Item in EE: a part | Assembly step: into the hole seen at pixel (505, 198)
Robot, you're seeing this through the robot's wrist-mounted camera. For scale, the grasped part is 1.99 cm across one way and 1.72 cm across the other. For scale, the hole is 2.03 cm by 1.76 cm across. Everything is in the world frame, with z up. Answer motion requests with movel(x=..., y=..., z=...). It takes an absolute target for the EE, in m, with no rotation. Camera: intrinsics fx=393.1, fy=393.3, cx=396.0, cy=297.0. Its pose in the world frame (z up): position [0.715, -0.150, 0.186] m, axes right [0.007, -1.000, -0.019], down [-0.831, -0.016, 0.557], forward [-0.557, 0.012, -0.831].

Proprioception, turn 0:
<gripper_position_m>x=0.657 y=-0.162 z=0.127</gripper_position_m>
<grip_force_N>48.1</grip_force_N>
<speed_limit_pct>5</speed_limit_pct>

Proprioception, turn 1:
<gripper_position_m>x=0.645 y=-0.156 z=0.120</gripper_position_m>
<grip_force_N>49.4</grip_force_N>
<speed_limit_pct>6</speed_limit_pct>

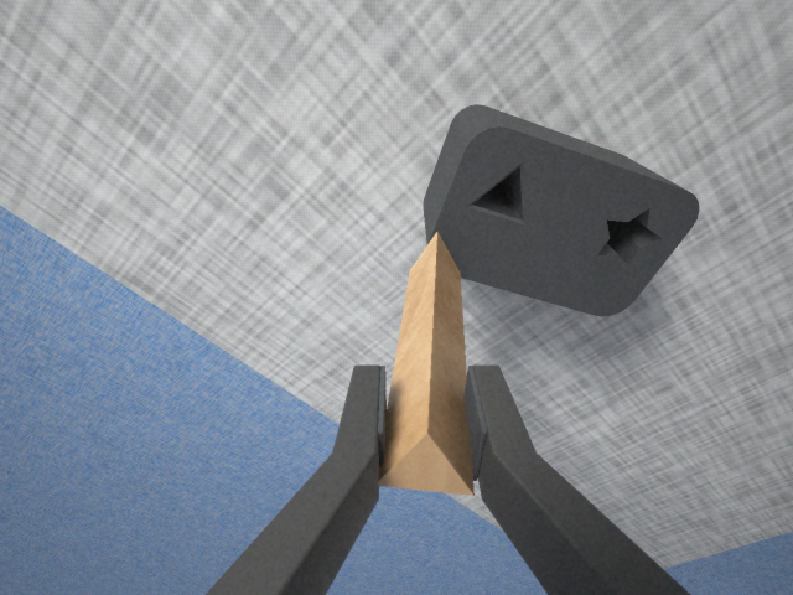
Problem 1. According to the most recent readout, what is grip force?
49.4 N

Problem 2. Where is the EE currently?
x=0.645 y=-0.156 z=0.120
